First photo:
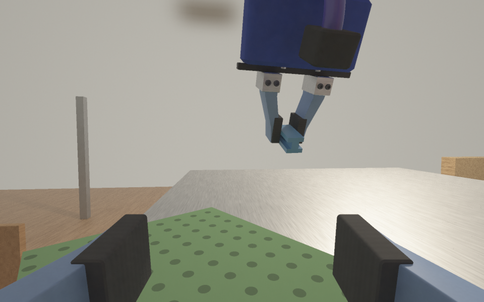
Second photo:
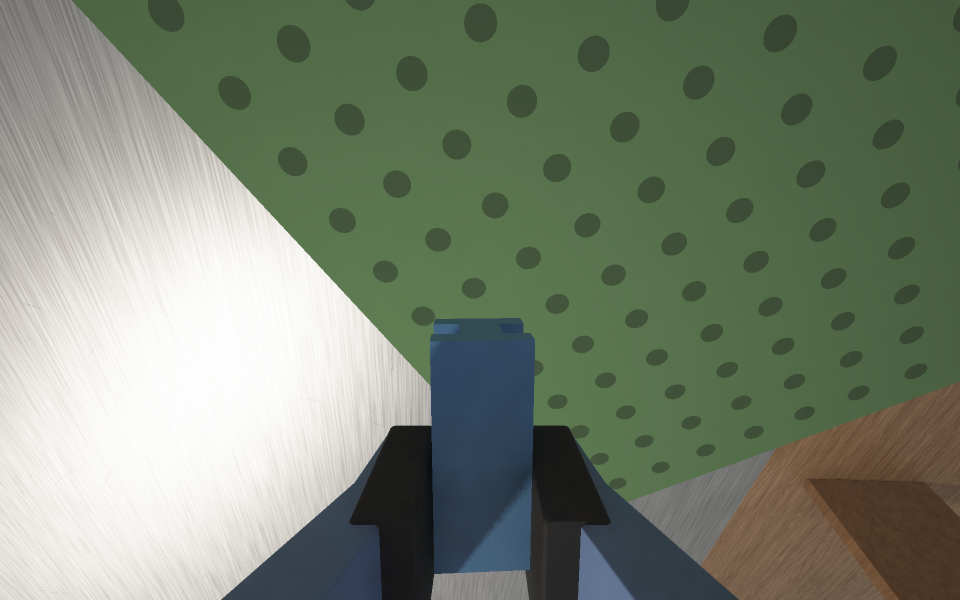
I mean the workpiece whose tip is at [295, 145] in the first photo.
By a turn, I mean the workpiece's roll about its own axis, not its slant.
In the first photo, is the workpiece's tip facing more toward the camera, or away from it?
Toward
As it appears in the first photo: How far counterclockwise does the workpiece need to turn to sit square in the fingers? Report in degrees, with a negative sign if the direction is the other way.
-3
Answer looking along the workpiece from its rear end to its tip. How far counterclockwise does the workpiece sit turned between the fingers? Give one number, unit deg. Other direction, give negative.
-3
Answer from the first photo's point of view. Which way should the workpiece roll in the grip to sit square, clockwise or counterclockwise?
Clockwise
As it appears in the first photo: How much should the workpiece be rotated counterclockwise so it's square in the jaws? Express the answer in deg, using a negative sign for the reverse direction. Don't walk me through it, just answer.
-3
